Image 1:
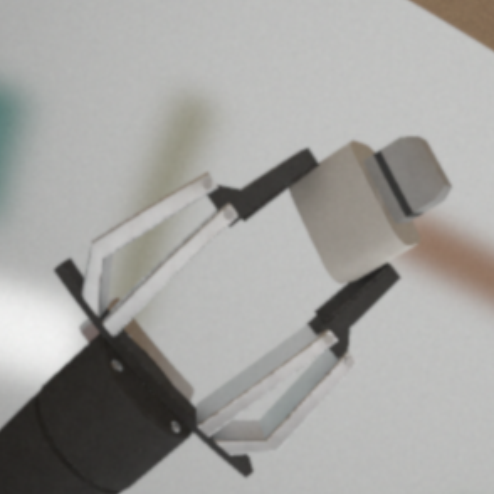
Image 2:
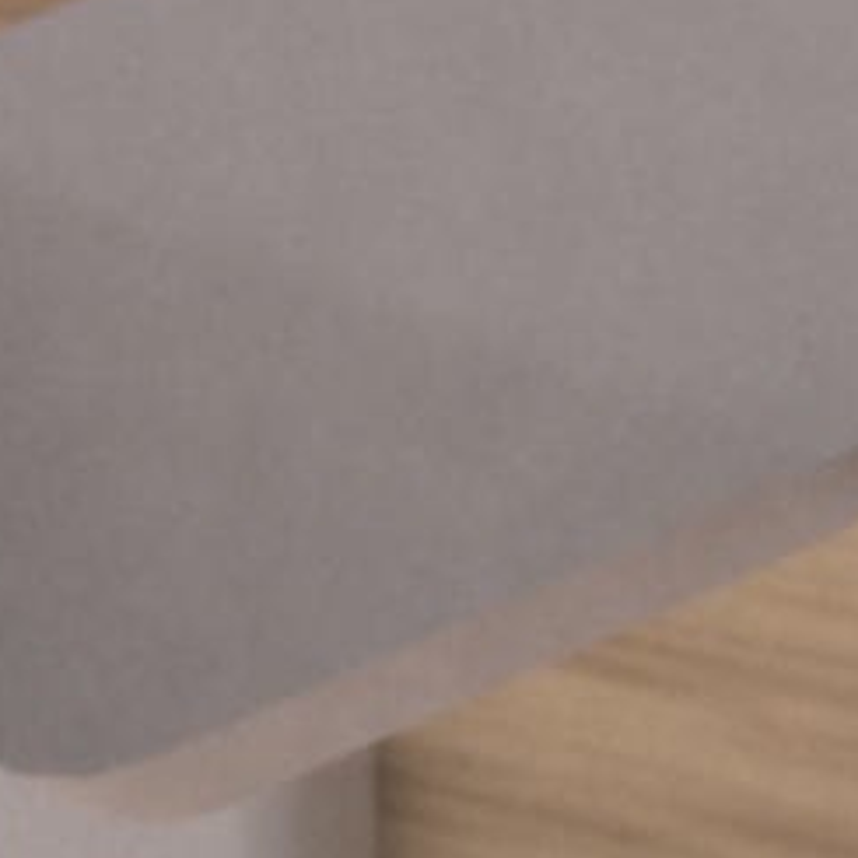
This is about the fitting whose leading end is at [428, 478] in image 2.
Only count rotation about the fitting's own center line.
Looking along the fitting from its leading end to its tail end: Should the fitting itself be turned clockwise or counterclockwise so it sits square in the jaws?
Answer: counterclockwise
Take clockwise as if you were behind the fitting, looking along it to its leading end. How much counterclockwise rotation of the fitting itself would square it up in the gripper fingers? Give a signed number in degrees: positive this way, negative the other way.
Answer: -26
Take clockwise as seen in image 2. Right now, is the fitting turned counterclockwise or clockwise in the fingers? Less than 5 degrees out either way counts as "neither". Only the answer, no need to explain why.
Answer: counterclockwise
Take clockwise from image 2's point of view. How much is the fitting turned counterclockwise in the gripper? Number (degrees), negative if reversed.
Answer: 26
